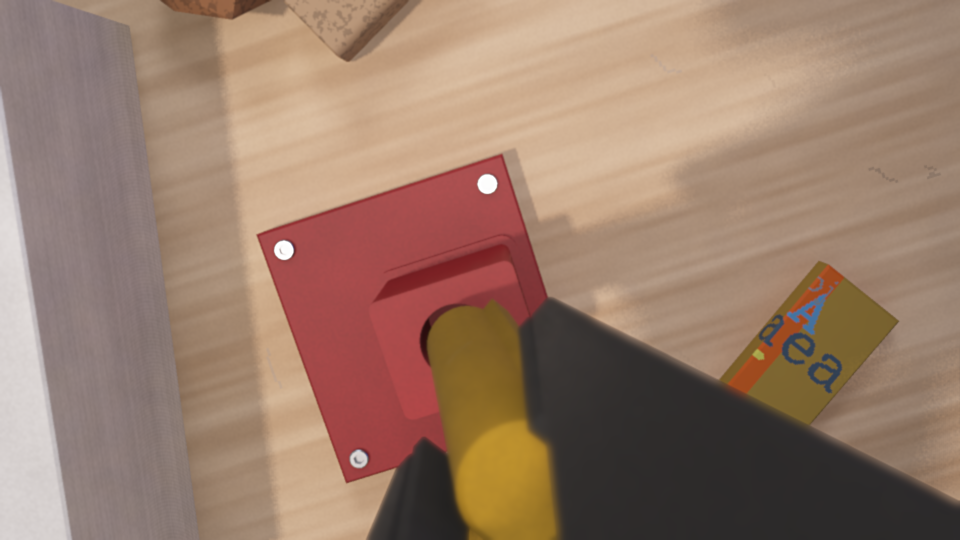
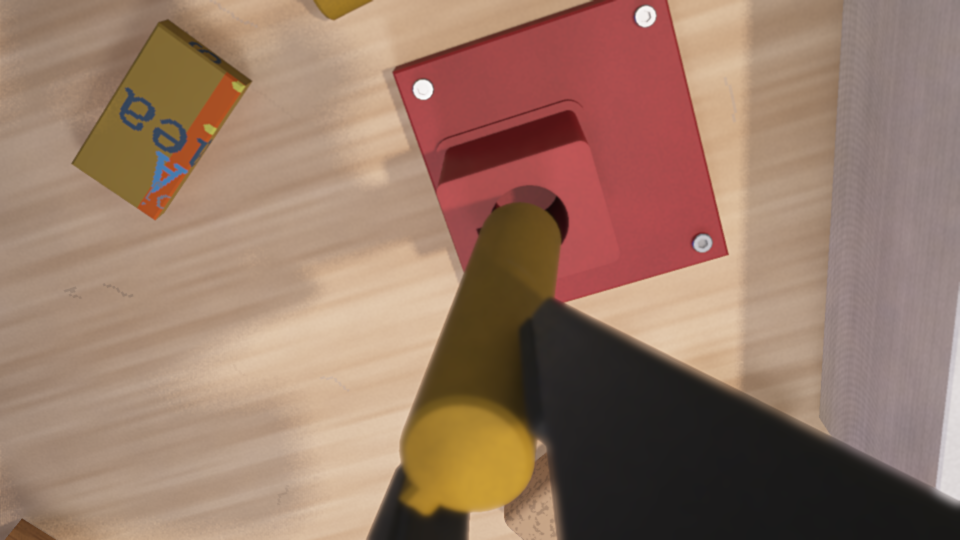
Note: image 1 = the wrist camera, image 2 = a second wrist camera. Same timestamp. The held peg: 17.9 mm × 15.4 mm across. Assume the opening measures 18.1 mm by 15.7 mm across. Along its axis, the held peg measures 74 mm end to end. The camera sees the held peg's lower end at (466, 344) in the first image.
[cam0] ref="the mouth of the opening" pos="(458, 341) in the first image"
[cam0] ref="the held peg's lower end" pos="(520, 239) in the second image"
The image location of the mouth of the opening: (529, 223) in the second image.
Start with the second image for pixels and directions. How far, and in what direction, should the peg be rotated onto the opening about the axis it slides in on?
32.5 degrees clockwise
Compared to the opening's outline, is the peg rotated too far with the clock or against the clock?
against
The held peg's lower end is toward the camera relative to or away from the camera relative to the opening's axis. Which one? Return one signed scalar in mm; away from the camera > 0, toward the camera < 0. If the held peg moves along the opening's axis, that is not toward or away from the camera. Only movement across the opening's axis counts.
0.8
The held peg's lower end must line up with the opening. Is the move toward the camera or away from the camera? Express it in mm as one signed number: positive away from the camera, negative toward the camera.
-0.8
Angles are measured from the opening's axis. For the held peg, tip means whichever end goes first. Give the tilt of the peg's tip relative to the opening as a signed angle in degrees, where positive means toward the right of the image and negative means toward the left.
+6.2°
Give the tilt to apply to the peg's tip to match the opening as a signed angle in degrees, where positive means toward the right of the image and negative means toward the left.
-6.2°
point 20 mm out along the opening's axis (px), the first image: (454, 365)
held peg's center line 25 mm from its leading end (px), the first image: (479, 376)
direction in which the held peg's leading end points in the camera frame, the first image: [-0.10, -0.14, 0.98]
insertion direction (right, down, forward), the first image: [0.01, -0.14, 0.99]
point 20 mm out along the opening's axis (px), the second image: (533, 259)
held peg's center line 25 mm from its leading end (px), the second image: (507, 290)
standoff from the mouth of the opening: 6.8 mm
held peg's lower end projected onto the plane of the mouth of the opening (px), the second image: (519, 228)
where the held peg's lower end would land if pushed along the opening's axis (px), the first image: (467, 336)
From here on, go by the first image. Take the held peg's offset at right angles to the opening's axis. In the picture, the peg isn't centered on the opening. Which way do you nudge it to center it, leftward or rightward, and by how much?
Leftward, 1.9 mm
